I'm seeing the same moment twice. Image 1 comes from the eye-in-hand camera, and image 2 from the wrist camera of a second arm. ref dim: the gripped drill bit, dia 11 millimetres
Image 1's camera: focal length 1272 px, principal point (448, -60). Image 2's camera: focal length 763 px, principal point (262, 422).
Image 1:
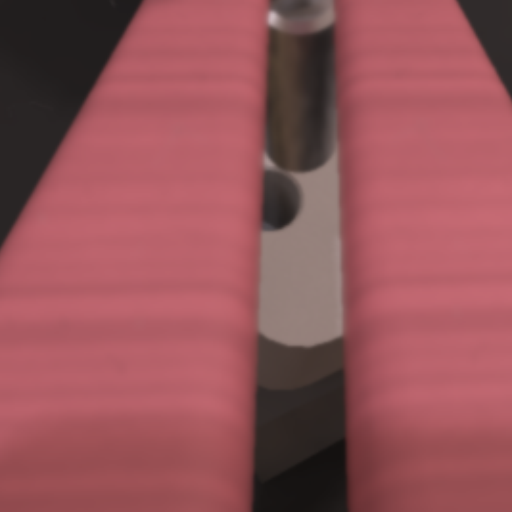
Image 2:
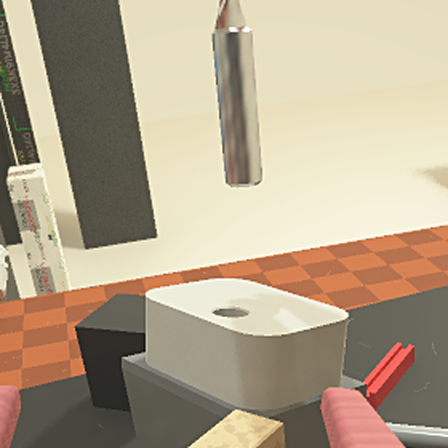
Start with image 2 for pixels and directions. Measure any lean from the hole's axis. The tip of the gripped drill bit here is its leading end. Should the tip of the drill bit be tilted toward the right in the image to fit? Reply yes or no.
no
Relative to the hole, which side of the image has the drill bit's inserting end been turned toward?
Right
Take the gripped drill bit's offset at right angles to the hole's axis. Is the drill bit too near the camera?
Yes
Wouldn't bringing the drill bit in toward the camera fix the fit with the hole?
No
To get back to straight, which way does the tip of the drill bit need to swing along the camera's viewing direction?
Toward the camera
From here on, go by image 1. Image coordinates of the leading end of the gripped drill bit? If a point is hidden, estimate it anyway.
(300, 141)
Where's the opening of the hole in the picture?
(267, 198)
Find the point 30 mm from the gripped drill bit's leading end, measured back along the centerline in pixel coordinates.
(300, 37)
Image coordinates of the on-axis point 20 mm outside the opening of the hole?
(282, 148)
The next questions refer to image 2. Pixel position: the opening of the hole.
(230, 311)
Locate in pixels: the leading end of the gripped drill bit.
(244, 184)
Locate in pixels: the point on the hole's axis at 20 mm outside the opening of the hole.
(232, 250)
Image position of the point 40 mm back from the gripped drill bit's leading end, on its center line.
(231, 32)
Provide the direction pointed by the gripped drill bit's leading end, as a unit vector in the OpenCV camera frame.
[0.07, 0.89, 0.45]
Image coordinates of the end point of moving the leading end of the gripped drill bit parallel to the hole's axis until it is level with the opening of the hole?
(238, 320)
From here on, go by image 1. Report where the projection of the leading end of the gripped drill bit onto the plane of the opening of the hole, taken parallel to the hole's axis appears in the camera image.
(266, 249)
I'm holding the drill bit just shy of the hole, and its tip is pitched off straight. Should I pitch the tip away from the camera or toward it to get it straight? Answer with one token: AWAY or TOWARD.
TOWARD
